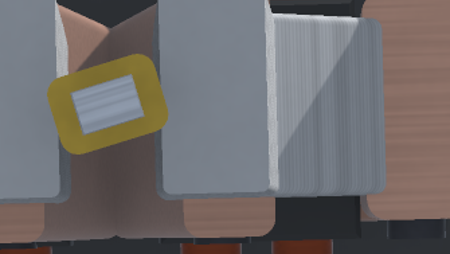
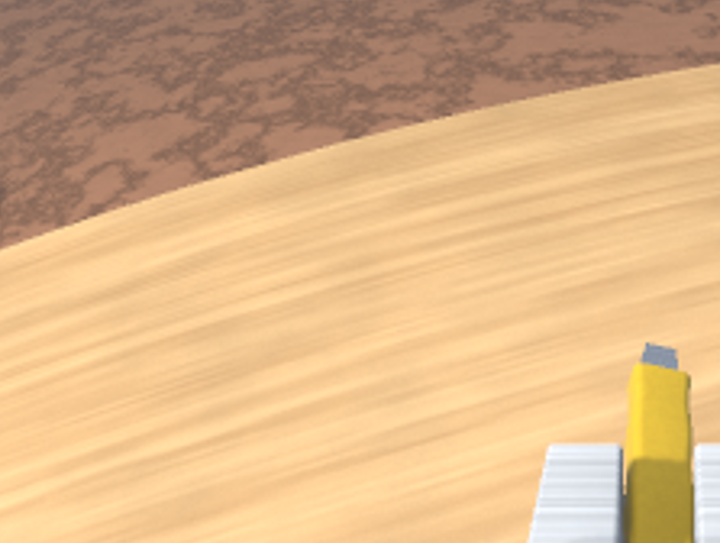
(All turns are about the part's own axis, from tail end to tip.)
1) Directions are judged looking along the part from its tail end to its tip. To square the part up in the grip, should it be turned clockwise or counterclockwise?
counterclockwise
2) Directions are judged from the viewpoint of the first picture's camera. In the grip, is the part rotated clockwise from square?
no
